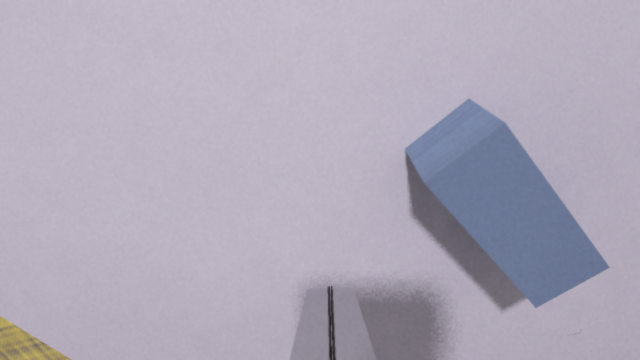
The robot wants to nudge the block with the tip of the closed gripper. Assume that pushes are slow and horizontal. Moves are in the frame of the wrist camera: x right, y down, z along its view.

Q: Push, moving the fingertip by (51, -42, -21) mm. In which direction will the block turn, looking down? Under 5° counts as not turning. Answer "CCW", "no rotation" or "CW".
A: CW

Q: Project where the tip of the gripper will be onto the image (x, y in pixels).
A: (527, 157)

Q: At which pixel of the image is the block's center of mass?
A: (503, 205)
